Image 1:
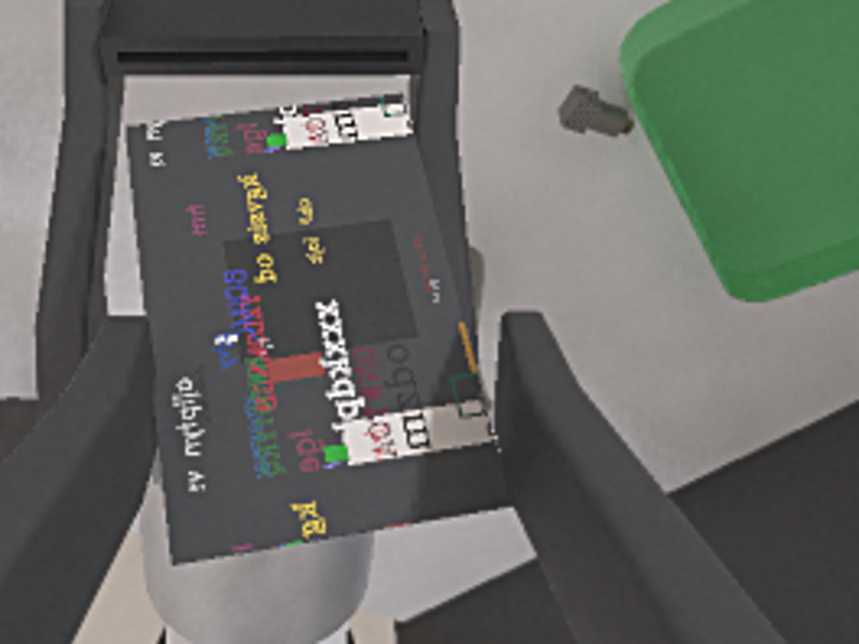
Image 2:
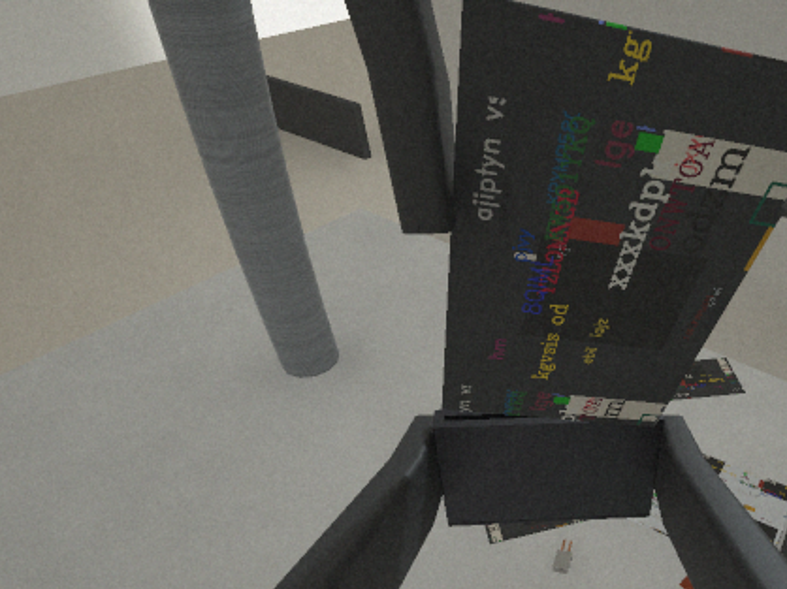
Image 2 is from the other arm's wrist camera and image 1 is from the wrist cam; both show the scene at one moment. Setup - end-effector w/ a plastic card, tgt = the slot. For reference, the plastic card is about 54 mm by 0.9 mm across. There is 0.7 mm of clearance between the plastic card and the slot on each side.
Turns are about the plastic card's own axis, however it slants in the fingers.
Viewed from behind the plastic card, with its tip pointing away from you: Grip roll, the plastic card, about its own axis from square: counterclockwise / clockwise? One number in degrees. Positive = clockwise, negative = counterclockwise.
2

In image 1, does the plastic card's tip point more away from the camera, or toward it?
Away
